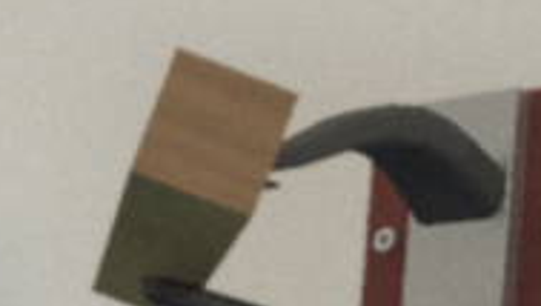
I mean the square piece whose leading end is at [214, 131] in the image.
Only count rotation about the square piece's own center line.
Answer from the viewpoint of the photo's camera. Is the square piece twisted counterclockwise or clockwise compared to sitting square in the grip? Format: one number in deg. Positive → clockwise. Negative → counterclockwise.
+16.4

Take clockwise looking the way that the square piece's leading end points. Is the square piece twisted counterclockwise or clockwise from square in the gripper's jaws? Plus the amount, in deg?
counterclockwise, 16.4°

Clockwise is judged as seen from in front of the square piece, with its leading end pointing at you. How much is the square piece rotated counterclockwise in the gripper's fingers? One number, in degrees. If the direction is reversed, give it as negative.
-16.4
